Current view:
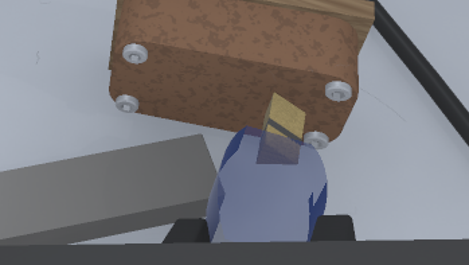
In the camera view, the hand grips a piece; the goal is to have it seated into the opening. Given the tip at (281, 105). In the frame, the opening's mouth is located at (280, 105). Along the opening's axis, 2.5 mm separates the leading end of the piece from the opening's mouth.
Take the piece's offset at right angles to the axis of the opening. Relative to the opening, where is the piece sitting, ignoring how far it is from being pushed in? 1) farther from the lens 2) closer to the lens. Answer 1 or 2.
2
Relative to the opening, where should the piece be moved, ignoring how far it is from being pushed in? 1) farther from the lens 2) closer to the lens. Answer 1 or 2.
1
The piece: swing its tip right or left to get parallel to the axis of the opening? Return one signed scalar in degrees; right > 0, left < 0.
-5.7
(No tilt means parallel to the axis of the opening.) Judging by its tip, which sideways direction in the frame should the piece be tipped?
Left
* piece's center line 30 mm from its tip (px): (263, 210)
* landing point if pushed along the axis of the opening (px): (281, 97)
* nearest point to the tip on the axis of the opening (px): (280, 113)
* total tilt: 5.8°
